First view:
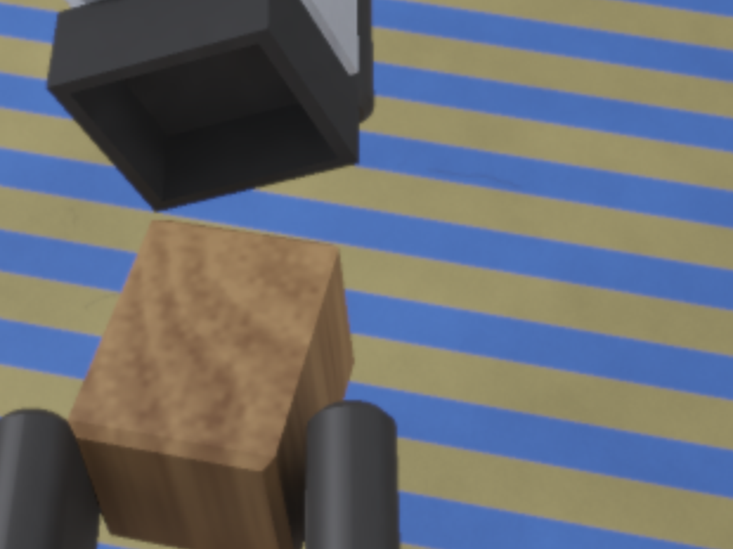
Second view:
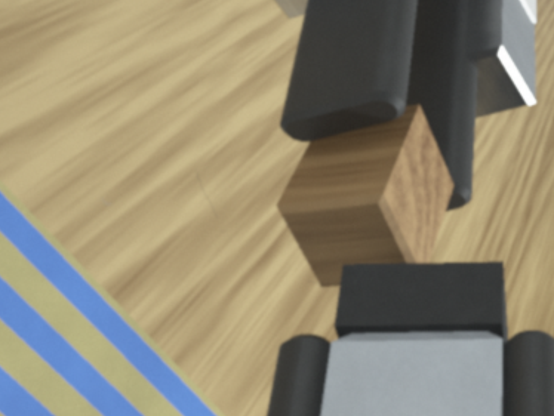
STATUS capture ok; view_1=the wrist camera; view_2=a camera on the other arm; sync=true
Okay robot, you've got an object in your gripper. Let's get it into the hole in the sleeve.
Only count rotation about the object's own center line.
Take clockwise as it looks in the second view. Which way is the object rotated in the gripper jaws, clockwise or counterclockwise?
clockwise
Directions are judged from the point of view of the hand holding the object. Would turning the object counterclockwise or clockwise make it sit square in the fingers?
clockwise
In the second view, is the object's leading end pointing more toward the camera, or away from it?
toward
